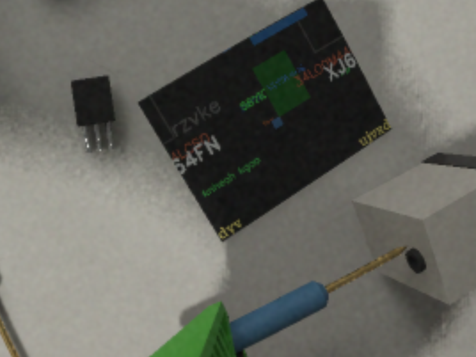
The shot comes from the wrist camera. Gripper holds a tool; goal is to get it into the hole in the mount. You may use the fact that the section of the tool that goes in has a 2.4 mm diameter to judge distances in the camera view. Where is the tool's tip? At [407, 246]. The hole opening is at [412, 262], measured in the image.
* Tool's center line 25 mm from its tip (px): [337, 284]
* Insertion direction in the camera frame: [0.88, -0.43, 0.19]
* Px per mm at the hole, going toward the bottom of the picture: 3.2
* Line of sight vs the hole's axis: 67 deg
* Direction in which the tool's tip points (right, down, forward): [0.89, -0.41, 0.20]
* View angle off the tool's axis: 66 deg
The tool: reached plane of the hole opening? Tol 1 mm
Yes
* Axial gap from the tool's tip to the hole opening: 0.2 mm
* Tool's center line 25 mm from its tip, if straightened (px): [338, 285]
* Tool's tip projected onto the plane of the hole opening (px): [407, 246]
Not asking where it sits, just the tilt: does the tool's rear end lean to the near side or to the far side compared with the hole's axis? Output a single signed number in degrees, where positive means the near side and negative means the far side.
0
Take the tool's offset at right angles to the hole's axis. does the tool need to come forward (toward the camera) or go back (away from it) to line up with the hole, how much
back, 2.6 mm
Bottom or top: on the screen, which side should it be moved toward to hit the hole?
bottom
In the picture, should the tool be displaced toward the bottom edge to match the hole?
Yes
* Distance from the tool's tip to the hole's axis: 5.7 mm
